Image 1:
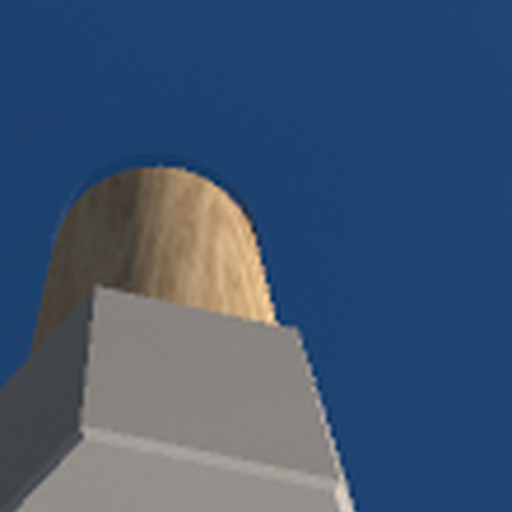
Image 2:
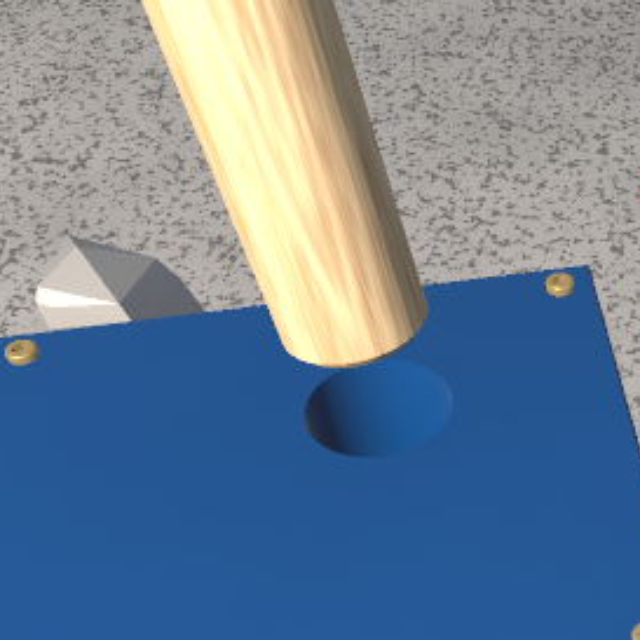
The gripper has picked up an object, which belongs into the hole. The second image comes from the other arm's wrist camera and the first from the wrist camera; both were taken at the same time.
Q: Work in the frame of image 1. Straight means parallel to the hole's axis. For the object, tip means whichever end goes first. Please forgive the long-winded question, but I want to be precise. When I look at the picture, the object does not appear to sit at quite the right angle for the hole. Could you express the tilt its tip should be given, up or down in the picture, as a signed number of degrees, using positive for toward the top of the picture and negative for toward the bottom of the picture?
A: -8°
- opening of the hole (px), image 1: [155, 255]
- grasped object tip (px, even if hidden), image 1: [155, 266]
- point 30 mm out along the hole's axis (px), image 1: [155, 276]
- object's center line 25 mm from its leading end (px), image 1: [155, 324]
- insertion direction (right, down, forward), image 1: [0.02, -0.07, 1.00]
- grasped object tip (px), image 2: [359, 332]
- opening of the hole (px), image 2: [378, 407]
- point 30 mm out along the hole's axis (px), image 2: [332, 225]
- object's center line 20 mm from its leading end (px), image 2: [310, 195]
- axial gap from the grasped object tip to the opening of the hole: 13.2 mm
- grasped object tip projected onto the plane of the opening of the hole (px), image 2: [378, 406]
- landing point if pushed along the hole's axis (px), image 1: [154, 257]
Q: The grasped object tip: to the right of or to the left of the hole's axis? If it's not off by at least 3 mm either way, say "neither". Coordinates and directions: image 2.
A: neither
